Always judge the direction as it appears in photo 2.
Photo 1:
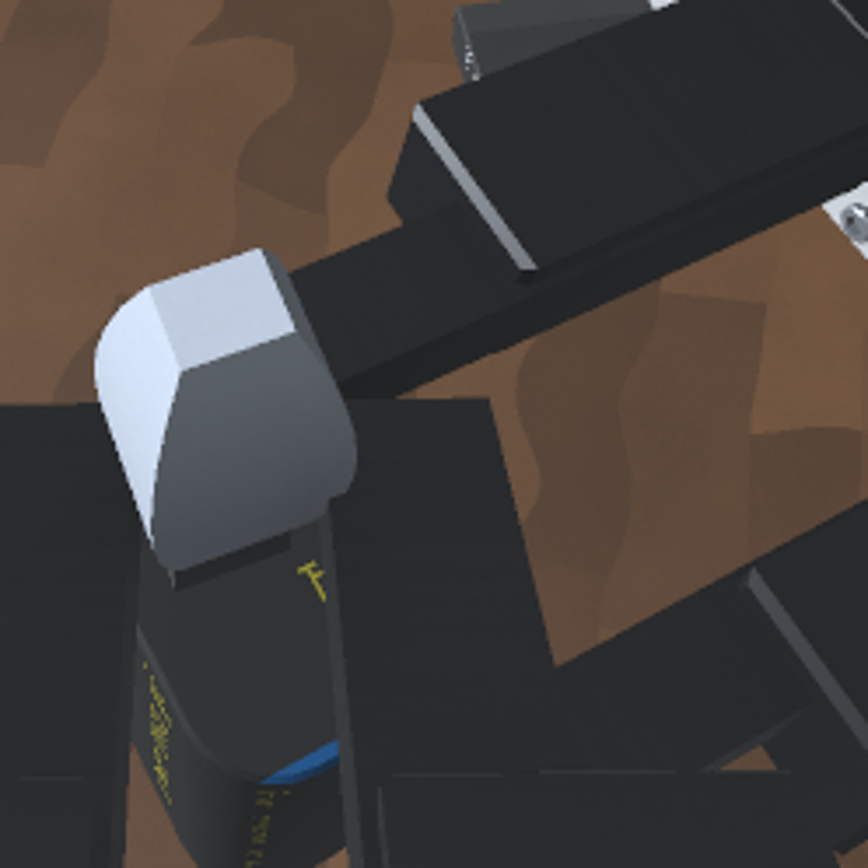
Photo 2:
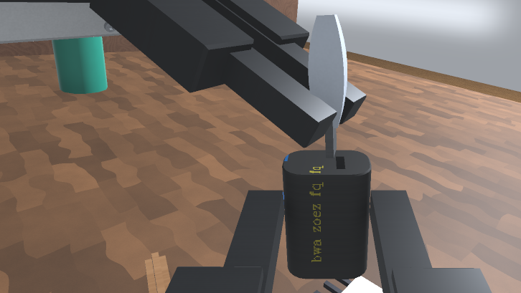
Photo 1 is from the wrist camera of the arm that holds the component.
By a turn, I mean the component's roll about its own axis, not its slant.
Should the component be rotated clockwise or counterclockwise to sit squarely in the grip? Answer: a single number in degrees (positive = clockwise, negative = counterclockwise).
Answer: 19.8

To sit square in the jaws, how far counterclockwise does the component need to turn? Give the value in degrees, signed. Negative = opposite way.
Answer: -19.8
